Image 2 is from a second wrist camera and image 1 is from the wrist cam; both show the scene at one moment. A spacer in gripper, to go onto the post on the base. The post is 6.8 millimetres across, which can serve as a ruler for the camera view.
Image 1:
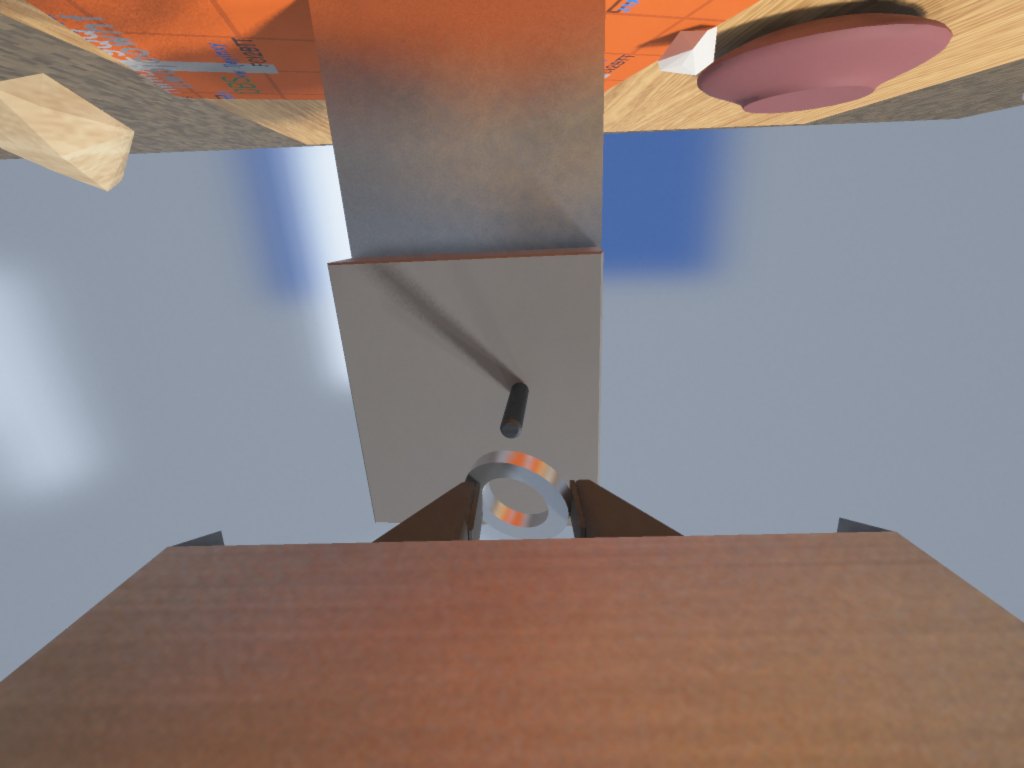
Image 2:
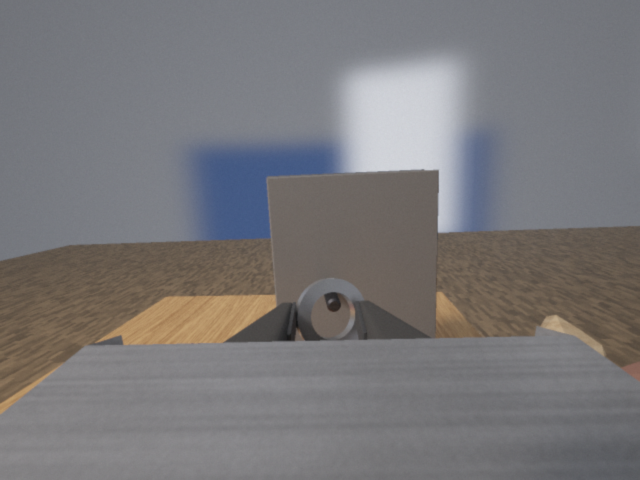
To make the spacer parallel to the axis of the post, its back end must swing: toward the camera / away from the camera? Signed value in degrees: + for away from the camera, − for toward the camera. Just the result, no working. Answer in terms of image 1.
-17.3

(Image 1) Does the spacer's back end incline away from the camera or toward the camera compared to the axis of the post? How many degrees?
17.3° away

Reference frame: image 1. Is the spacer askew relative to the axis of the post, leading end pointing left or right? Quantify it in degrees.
11.2° right

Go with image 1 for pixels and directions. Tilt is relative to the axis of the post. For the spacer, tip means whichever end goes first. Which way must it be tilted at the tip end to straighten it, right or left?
left

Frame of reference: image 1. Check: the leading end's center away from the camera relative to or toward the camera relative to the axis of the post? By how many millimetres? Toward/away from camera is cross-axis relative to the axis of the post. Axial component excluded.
5.4 mm away

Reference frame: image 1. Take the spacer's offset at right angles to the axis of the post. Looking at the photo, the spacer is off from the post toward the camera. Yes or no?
No
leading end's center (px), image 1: (520,490)
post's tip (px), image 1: (510,429)
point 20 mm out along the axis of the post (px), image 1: (502,462)
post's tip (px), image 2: (334,306)
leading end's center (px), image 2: (329,314)
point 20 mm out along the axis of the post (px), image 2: (340,324)
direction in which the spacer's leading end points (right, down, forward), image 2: [-0.32, 0.09, 0.94]
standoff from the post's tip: 23.4 mm
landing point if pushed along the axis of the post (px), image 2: (323,293)
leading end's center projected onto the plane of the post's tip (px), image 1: (526,448)

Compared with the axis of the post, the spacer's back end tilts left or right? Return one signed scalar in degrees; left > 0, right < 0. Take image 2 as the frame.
-17.6

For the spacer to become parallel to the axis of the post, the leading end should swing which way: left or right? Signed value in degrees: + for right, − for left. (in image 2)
17.6

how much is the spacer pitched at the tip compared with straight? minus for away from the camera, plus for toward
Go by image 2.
-10.7°

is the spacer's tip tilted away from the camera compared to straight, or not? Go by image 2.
yes
